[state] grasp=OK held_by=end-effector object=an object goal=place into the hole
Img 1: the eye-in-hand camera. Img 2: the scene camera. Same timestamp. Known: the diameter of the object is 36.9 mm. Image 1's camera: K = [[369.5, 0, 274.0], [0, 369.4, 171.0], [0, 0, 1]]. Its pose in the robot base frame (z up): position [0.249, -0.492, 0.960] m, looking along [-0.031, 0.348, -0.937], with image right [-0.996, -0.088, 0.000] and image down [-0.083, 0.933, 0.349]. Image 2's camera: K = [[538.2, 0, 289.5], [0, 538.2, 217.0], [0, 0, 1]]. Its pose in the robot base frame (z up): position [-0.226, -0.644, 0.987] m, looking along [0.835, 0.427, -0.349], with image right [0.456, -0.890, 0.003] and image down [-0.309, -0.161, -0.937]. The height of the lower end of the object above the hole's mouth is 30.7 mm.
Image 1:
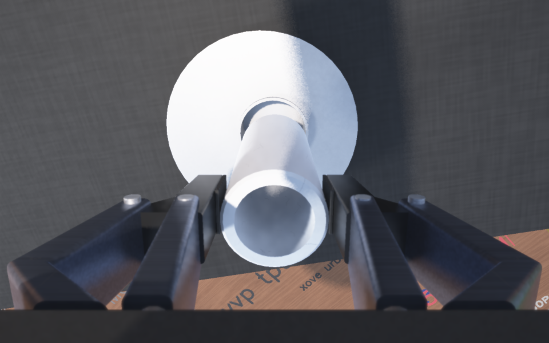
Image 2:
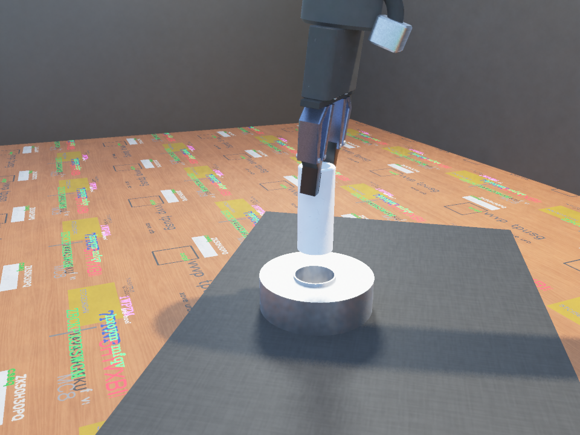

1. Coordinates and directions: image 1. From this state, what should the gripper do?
It's lined up and straight, so slide it straight in.
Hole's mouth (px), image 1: (273, 133)
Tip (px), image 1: (274, 146)
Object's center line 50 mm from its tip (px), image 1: (274, 180)
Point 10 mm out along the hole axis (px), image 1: (273, 137)
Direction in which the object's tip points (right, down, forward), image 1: [0.00, -0.35, 0.94]
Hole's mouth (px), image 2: (314, 274)
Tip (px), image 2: (315, 248)
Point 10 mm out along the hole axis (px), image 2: (314, 265)
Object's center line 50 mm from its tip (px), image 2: (316, 202)
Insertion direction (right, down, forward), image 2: [0.00, 0.94, 0.35]
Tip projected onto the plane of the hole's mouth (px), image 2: (314, 274)
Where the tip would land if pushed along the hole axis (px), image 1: (274, 133)

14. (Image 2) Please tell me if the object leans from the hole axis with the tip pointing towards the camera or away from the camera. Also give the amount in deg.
0°
